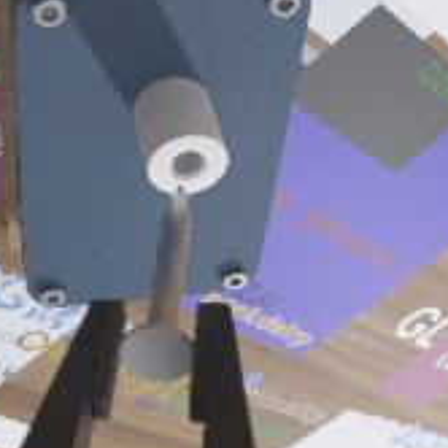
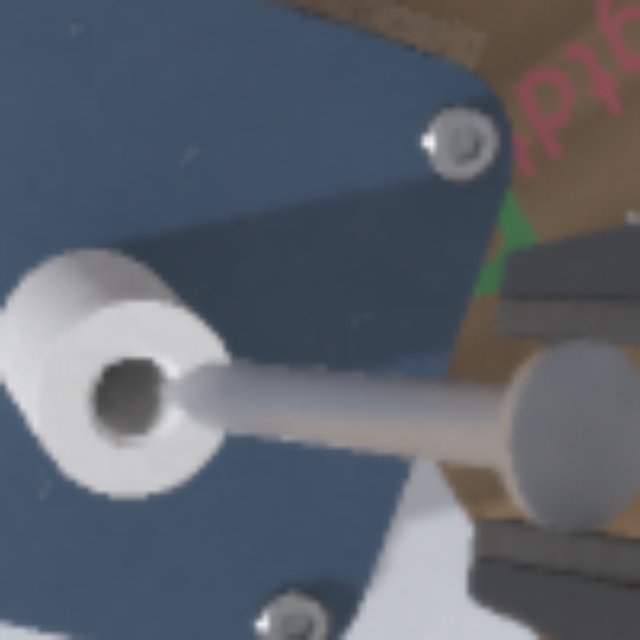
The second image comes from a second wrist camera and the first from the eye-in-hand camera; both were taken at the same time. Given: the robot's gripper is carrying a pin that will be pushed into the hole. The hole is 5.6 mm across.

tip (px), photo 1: (180, 186)
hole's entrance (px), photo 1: (188, 165)
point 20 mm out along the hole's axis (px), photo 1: (214, 256)
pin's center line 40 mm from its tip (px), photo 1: (158, 349)
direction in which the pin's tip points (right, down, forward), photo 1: [0.00, -0.35, 0.94]
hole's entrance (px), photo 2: (136, 399)
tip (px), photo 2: (161, 389)
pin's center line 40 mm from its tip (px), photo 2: (565, 434)
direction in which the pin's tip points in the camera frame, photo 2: [-0.38, -0.03, 0.92]
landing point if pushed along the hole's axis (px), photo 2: (145, 370)
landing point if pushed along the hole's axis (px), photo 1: (175, 167)
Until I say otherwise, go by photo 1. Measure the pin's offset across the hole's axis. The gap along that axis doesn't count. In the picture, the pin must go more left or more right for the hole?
More right
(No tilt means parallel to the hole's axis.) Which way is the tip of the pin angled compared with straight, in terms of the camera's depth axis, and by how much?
Away from the camera, 17°
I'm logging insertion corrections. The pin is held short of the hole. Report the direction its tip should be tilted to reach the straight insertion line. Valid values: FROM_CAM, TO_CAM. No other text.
TO_CAM
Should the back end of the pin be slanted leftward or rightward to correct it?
It should be slanted rightward.
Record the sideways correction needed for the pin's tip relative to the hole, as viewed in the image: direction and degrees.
Left, 12°
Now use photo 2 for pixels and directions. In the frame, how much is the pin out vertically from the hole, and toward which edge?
2 mm, toward the top edge
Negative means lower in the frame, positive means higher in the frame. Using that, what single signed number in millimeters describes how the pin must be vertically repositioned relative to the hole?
-2 mm
